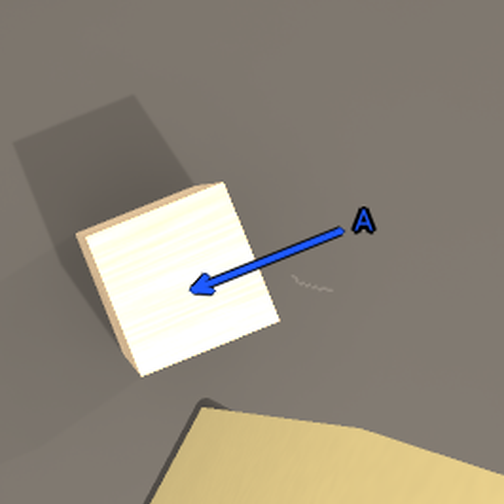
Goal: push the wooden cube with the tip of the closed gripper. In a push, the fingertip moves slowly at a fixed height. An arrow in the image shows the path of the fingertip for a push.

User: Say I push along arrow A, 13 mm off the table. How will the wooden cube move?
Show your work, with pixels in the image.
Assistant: The push goes from [340, 231] to [194, 289].
In the image, it goes mostly left.
The center of mass is at [170, 274].
The push's line passes below the center of mass.
Pushing left, below the center of mass, turns it clockwise.
Answer: It slides, and turns clockwise by about 25° (seen from above).
